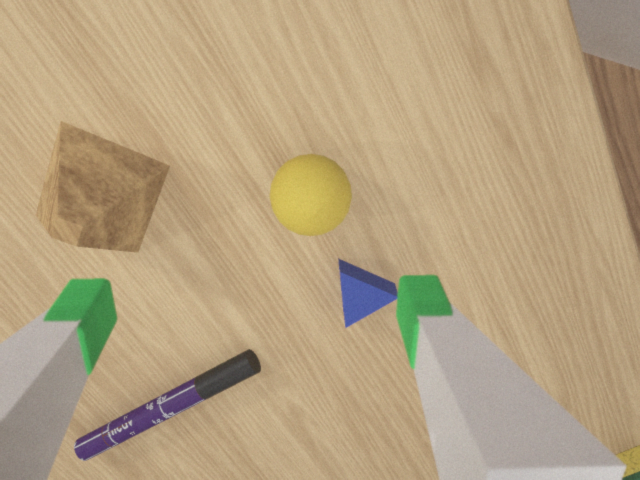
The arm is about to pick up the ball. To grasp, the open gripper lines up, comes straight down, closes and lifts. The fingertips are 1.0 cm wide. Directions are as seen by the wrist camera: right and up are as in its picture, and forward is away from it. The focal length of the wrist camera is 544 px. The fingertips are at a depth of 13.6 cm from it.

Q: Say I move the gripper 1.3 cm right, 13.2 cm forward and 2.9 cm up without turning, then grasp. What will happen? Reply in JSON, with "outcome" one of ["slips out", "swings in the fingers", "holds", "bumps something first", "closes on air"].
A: {"outcome": "slips out"}

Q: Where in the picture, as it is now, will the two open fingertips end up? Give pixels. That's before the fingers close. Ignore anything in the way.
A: (243, 211) and (386, 210)

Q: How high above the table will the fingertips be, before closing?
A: 3.6 cm

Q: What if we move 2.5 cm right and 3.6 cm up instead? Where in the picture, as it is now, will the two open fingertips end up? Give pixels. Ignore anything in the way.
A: (216, 153) and (496, 153)

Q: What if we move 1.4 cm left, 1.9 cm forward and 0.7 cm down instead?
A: (92, 317) and (339, 314)

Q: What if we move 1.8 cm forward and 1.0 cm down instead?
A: (139, 327) and (387, 324)

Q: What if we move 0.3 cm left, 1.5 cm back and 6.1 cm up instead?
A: (74, 28) and (393, 30)
